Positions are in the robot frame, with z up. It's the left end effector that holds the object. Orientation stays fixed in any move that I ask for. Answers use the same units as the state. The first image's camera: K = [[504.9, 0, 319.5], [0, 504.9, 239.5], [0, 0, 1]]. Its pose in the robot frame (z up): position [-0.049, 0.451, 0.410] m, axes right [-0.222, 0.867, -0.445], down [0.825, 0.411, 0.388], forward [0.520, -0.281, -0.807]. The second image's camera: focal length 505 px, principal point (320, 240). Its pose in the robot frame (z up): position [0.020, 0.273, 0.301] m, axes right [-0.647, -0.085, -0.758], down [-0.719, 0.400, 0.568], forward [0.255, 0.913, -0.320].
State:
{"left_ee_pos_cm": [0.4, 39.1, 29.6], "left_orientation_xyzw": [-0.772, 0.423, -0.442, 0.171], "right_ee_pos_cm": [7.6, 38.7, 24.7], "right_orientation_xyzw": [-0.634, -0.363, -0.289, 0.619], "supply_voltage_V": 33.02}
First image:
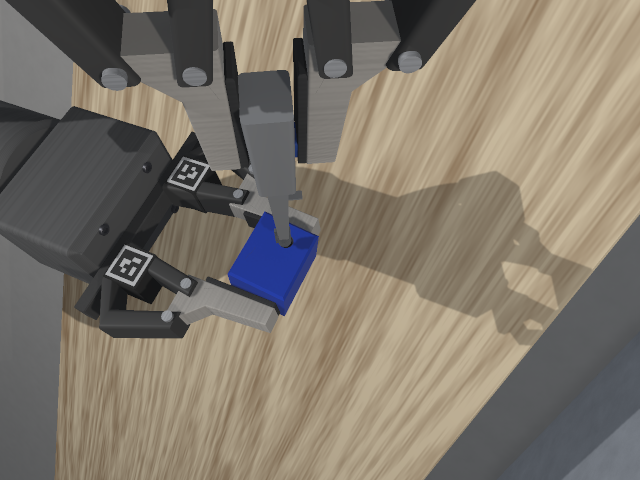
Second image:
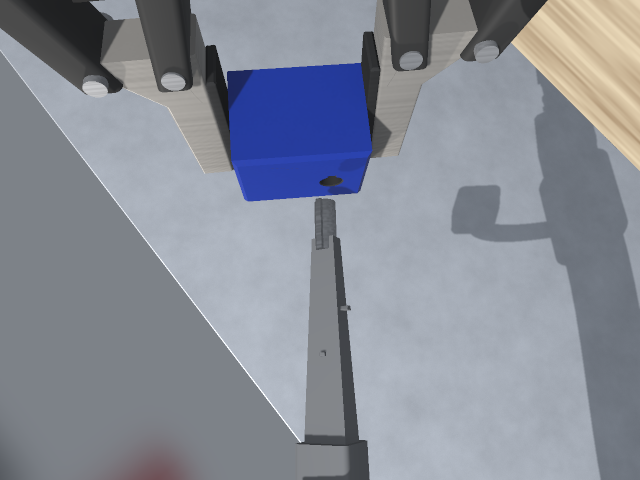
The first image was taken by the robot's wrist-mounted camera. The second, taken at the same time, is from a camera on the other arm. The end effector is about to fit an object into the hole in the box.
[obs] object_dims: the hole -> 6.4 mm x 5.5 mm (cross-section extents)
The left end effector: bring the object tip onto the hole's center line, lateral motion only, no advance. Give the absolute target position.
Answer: [0.3, 39.0, 29.4]
